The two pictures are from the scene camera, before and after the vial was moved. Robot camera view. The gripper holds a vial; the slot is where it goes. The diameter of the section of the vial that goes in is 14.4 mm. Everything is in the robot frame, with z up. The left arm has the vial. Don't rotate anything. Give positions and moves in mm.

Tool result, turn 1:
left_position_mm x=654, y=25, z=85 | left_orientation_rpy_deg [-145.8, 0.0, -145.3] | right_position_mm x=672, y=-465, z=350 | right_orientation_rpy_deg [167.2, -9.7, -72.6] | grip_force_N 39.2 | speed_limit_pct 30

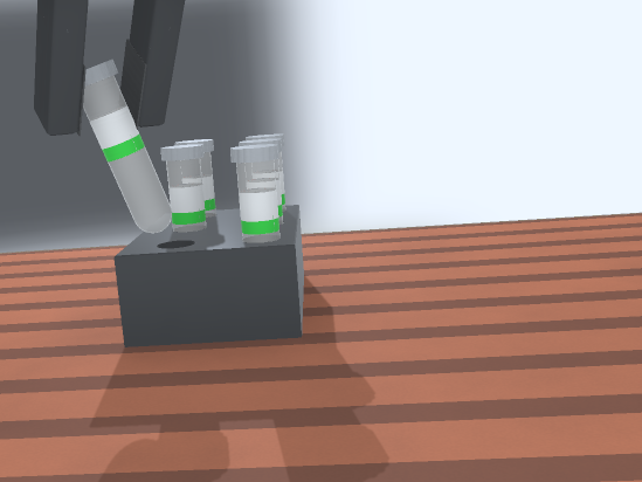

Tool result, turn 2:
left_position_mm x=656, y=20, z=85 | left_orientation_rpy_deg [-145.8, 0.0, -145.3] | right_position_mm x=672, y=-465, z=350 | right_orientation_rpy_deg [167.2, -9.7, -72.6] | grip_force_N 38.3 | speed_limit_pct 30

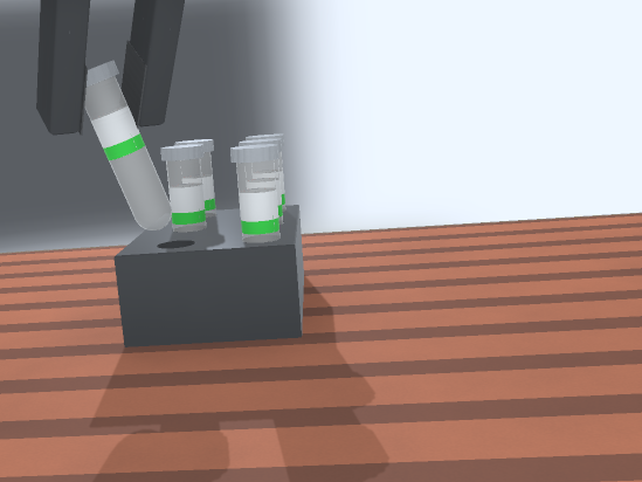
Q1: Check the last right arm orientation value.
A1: [167.2, -9.7, -72.6]
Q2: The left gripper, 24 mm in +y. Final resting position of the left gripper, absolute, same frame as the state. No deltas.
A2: x=656, y=44, z=85
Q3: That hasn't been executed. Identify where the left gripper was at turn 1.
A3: x=654, y=25, z=85
